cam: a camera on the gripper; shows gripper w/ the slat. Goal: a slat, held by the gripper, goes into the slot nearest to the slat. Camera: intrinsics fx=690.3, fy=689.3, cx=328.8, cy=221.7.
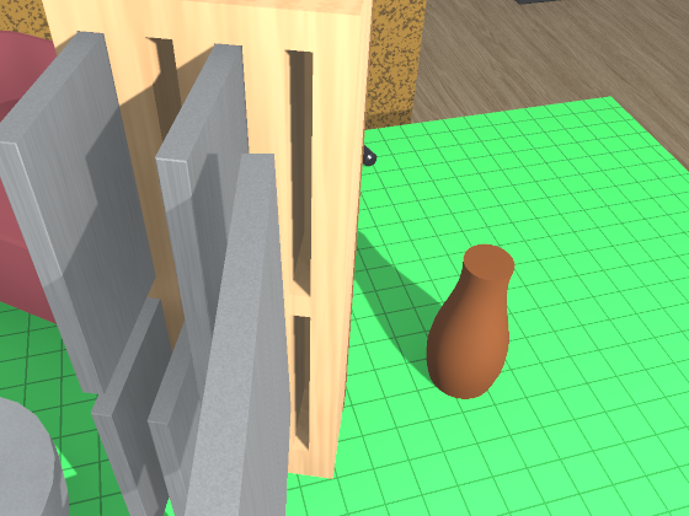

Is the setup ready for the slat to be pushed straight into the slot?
Not yet. Tilt the slat's tail end 7° left and 2° away from the camera, pivoting on its leading end. Then guide it straight in.
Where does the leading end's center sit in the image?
(270, 301)
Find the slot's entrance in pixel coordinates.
(299, 192)
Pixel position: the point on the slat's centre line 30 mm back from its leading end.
(257, 458)
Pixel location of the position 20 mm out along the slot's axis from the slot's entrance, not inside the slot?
(281, 260)
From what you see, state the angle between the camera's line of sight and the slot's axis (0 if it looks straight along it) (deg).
41°
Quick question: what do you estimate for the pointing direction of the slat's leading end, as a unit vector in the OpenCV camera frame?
[0.00, -0.67, 0.74]
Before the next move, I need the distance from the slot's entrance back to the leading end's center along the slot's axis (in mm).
30 mm
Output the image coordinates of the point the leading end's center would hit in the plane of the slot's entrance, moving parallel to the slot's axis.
(299, 192)
